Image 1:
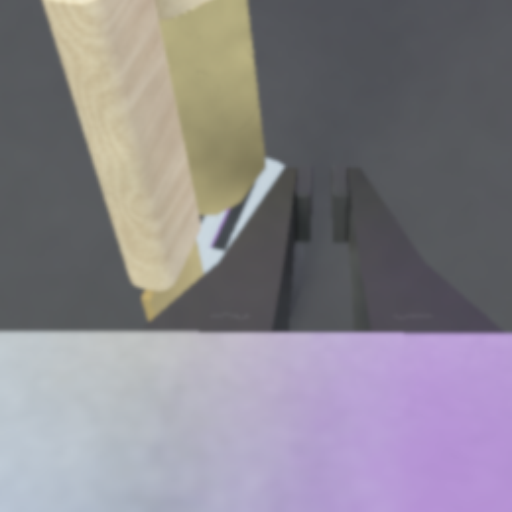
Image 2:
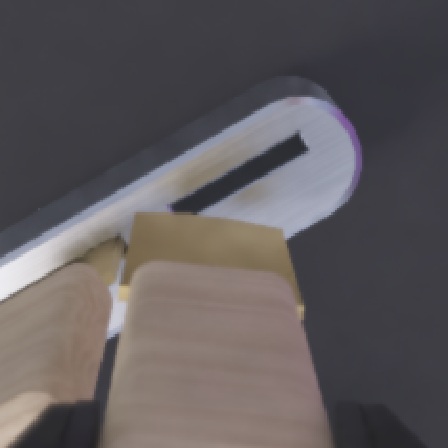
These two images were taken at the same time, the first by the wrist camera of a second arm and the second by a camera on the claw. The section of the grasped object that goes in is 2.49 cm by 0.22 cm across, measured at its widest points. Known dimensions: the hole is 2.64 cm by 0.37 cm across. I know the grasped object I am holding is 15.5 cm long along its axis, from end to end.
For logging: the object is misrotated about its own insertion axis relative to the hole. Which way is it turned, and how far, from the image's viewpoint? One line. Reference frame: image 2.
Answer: clockwise 36 degrees

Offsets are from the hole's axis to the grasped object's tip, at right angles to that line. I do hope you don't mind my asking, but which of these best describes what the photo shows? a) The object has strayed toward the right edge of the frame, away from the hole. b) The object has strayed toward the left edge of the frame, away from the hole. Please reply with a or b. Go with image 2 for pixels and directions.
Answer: b

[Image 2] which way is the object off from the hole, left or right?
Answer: left

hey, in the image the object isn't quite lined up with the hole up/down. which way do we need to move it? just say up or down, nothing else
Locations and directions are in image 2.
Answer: up
